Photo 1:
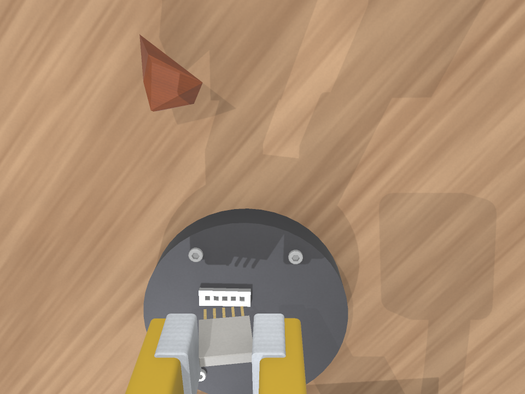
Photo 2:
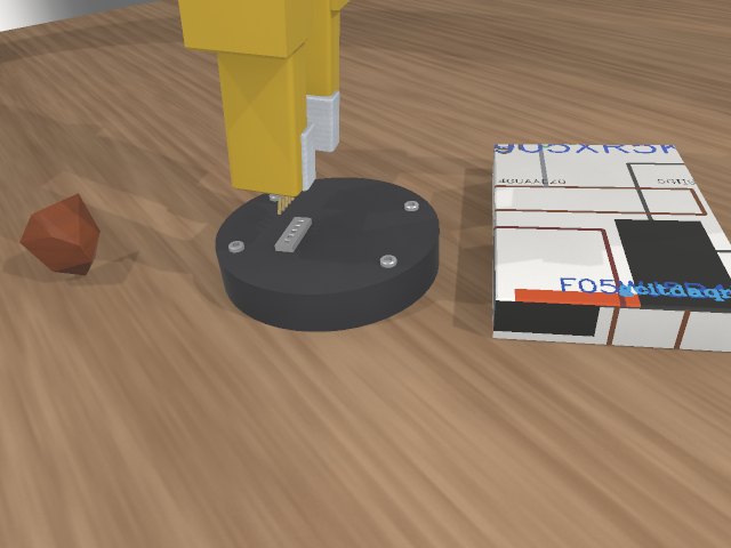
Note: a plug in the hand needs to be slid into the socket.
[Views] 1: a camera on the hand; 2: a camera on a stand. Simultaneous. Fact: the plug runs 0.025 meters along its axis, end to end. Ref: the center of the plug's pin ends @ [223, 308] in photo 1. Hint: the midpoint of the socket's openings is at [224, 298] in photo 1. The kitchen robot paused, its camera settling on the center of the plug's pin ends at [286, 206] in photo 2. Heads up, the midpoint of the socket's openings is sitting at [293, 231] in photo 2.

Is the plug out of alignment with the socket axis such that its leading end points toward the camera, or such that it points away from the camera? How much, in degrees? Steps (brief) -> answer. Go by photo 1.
Leading end at [223, 308]
20 mm back along its center line: [226, 348]
If it were straight, that would be at [218, 340]
The difference has a component of 7.0 px away from the camera
At about 2.46 px/mm, that's 7.0 / 2.46 = 2.8 mm
Its back end leans asin(2.8 / 20) = 8° that way, so its leading end points toward the camera
Final answer: toward, 8 degrees

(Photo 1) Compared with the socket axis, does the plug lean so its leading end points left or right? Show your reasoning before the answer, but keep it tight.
Leading end at [223, 308]
20 mm back along its center line: [226, 348]
If it were straight, that would be at [218, 340]
The difference has a component of 9.3 px right
At about 2.91 px/mm, that's 9.3 / 2.91 = 3.2 mm
Its back end leans asin(3.2 / 20) = 9° that way, so its leading end points left
Final answer: left

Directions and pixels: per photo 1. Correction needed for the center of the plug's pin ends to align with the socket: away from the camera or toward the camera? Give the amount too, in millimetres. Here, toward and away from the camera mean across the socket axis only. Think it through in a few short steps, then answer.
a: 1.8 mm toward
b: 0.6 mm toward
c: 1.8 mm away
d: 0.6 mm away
Photo 1: leading end at [223, 308], socket at [224, 298]
Photo 2: leading end at [286, 206], socket at [293, 231]
Let g be the gap along the axis, d the offset away from photo 1's camera, and s the offset to the right in photo 1
s ≈ 0.2 mm
In photo 1 it looks 3.7 mm out along the axis: 0.52 g + 0.85 d = 3.7
In photo 2 it looks 9.2 mm out along the axis: 0.86 g - 0.28 d + 0.42 s = 9.2
Solving: g = 10.0 mm, d = -1.8 mm
Final answer: c
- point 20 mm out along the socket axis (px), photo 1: [219, 327]
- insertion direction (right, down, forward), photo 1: [0.02, -0.32, 0.95]
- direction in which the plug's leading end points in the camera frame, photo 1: [-0.12, -0.47, 0.87]
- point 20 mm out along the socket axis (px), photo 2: [286, 182]
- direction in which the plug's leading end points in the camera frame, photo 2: [-0.13, 0.85, 0.51]
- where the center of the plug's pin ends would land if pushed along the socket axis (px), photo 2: [289, 230]
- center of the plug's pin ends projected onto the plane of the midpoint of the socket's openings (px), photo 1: [225, 295]

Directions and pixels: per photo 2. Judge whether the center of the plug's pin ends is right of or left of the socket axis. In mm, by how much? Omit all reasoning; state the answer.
left, 1.3 mm
